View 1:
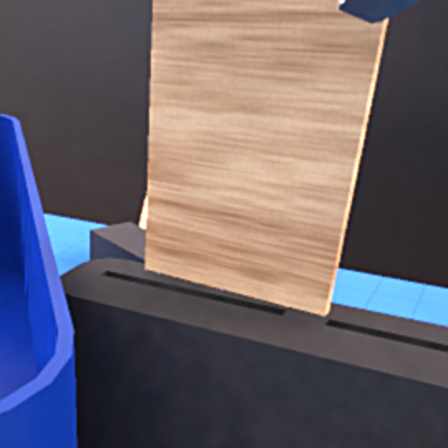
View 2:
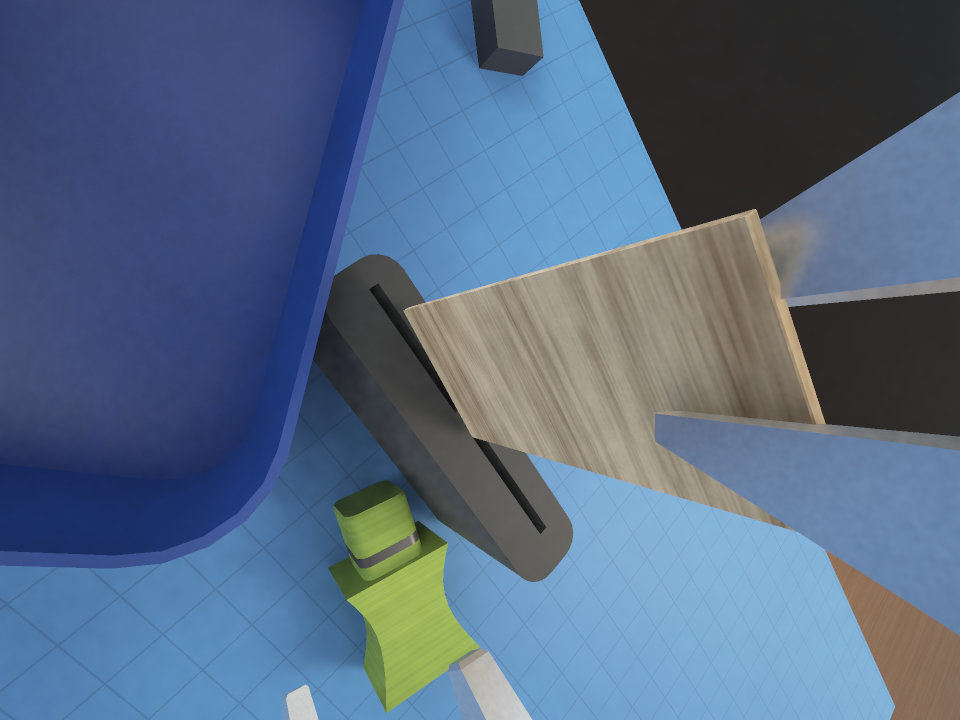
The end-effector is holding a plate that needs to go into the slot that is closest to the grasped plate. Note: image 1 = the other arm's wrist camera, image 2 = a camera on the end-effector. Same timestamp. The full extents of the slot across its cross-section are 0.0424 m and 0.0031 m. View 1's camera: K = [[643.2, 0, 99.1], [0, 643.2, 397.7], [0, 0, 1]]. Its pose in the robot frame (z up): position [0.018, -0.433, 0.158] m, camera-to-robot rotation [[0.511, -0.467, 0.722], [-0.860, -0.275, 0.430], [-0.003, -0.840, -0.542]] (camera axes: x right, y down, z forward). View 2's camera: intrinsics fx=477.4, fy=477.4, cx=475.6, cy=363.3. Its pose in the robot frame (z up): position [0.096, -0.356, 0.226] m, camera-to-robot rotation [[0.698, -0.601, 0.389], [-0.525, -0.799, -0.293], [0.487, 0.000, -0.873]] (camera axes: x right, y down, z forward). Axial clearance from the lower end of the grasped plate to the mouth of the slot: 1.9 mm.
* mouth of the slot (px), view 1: (188, 291)
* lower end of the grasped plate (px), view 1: (230, 289)
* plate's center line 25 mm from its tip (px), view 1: (243, 166)
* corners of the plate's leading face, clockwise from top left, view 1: (144, 269), (149, 266), (328, 313), (324, 317)
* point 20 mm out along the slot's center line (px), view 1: (195, 197)
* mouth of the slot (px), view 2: (418, 350)
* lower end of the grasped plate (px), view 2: (441, 374)
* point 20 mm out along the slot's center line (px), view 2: (450, 348)
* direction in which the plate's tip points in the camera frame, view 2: [-0.48, 0.00, 0.88]
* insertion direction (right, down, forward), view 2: [-0.49, 0.00, 0.87]
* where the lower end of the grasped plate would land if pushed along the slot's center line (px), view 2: (438, 374)
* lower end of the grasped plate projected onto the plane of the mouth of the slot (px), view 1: (229, 298)

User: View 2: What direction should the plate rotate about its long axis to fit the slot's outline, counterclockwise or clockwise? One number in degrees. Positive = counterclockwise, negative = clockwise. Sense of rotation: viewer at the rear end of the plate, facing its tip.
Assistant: +6.2

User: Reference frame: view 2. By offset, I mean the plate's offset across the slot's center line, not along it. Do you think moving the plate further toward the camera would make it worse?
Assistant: No

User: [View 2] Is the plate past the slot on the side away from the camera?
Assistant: Yes

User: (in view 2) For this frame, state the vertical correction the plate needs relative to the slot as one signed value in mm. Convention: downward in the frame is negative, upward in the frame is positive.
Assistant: +7 mm

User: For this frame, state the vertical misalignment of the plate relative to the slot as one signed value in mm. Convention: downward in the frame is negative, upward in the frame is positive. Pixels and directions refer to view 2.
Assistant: -7 mm

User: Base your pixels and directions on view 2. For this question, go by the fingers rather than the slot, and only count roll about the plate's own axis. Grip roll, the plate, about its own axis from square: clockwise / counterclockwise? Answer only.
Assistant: counterclockwise

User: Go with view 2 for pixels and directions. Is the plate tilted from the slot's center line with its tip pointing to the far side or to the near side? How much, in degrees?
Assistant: 0.5° to the far side

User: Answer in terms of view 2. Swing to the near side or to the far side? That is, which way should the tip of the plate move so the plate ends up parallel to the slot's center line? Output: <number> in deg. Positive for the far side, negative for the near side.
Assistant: -0.5

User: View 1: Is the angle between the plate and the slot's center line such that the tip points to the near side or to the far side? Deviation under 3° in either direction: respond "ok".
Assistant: ok

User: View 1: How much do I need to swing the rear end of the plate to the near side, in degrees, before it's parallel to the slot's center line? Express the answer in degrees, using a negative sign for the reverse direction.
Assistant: -0.4
